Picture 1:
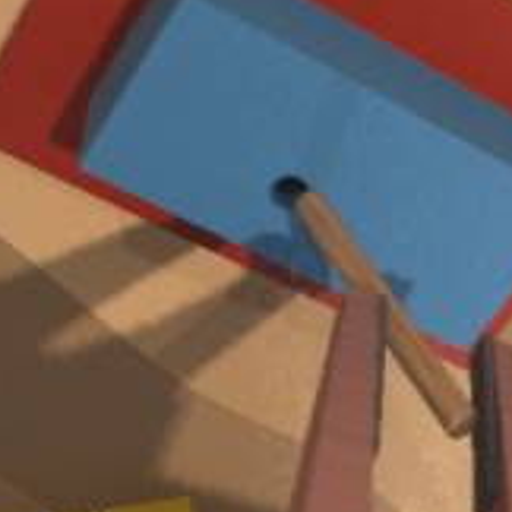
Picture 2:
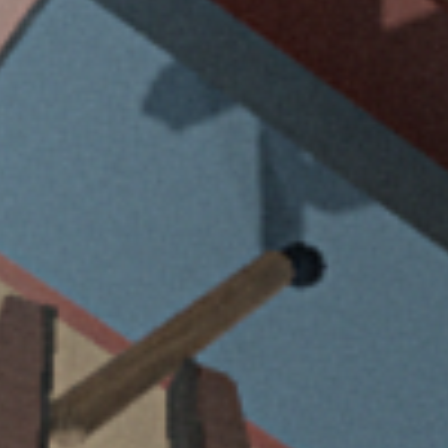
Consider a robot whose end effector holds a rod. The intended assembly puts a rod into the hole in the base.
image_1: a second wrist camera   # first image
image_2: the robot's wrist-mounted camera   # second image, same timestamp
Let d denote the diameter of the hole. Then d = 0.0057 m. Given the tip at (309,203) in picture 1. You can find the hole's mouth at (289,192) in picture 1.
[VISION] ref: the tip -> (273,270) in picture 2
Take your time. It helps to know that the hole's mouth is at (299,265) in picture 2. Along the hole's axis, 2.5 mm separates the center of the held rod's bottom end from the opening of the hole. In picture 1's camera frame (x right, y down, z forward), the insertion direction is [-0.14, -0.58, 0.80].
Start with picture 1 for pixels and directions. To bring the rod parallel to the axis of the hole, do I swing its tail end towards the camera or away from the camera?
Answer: towards
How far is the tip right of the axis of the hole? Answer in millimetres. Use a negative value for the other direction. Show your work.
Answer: Tip at (309,203), hole at (289,192)
Gap along the axis ≈ 2.5 mm
Pushed straight in, it lands at (308,194)
Its miss has a component of 19.0 px right
Scale that way ≈ 6.96 px/mm
Offset = 19.0 / 6.96 = 2.7 mm
Answer: 2.7
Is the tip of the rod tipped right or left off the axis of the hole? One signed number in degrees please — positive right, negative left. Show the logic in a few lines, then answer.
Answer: Tip at (309,203)
30 mm back along its center line: (403,340)
If it were straight, that would be at (323,330)
The difference has a component of 80.5 px right
At about 7.9 px/mm, that's 80.5 / 7.9 = 10.2 mm
Its tail end leans asin(10.2 / 30) = 20° that way, so its tip points left
Answer: -20
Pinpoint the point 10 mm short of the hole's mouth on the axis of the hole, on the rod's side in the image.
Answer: (292,230)
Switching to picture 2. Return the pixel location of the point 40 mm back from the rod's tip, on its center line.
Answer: (96,400)
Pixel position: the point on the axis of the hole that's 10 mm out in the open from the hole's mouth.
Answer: (294,310)
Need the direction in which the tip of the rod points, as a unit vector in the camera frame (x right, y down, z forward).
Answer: [0.46, -0.31, 0.83]
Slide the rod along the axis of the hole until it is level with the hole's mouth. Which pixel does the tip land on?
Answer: (275,259)
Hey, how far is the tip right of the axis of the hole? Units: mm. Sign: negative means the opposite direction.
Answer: -2.8
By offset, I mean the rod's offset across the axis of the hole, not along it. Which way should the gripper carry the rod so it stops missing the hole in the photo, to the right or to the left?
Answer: It should carry it to the right.
